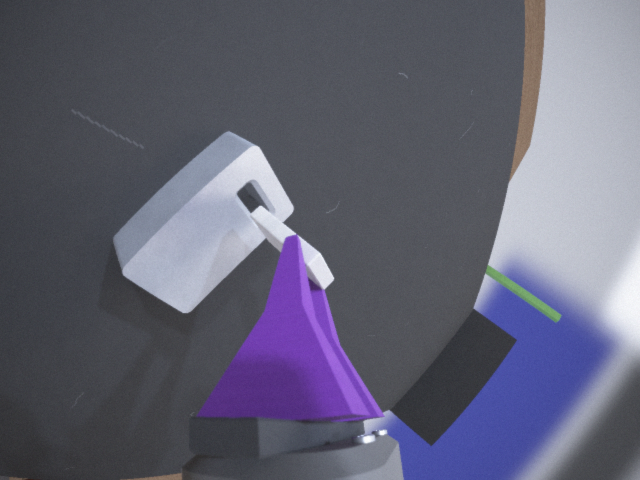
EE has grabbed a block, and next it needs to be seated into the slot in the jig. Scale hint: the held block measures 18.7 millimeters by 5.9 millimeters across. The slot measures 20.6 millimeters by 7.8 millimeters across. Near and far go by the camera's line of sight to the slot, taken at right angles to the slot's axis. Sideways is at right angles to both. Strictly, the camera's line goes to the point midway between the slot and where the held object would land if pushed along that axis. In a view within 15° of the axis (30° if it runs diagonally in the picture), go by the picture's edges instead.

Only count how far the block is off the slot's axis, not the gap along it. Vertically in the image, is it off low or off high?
Low

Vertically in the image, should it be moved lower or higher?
Higher

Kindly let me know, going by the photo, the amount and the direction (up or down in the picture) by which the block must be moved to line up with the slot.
Up, 3.8 mm
